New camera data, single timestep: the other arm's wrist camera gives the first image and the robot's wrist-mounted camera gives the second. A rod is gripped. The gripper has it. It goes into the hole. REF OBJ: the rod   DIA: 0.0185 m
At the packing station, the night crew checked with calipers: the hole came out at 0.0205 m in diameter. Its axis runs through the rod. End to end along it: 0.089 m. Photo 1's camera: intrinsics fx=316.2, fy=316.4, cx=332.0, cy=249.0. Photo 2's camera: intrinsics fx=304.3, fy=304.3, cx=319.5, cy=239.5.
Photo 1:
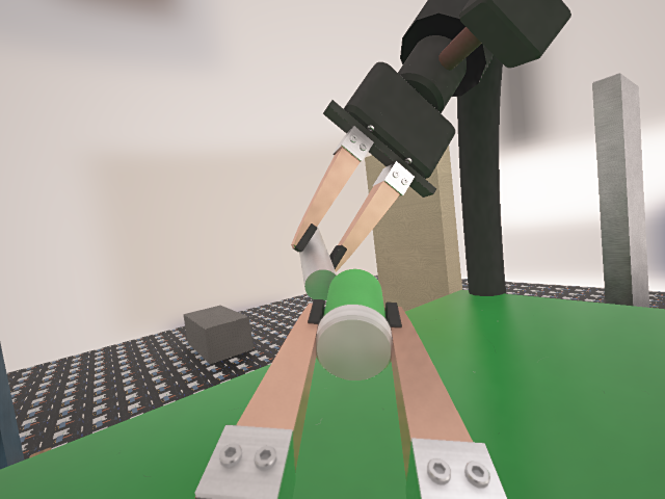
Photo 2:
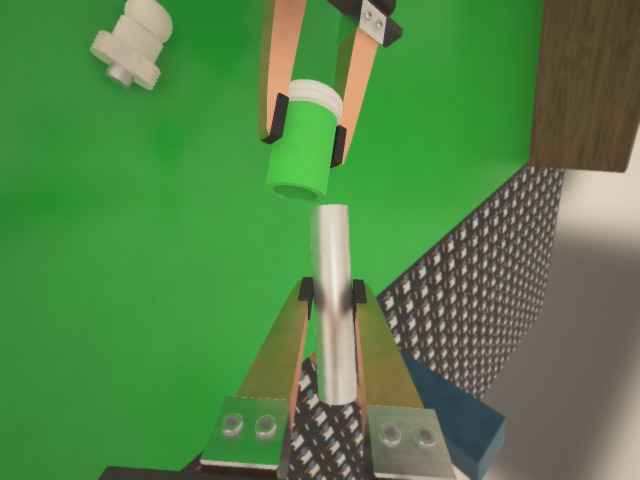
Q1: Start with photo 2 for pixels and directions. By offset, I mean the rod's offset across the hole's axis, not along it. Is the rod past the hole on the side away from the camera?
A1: Yes
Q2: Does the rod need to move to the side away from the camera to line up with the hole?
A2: No
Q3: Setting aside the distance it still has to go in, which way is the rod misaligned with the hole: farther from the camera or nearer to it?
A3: Farther
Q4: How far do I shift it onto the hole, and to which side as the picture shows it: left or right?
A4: 16.3 mm to the left
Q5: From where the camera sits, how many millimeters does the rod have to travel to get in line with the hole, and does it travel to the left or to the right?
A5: 16.3 mm, to the left
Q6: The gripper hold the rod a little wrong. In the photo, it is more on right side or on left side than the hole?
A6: Right side
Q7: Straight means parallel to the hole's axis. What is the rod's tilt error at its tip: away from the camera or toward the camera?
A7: The tip is off by 7° toward the camera.
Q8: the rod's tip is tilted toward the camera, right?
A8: yes
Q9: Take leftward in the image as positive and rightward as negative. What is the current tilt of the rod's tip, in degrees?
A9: 12°
